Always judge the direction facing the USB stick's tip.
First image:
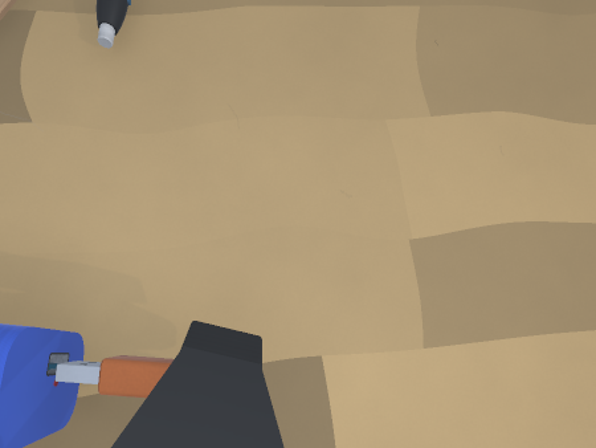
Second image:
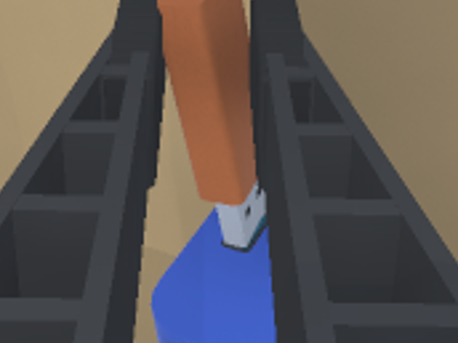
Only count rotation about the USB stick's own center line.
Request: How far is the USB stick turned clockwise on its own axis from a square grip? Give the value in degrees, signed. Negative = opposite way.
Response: -25
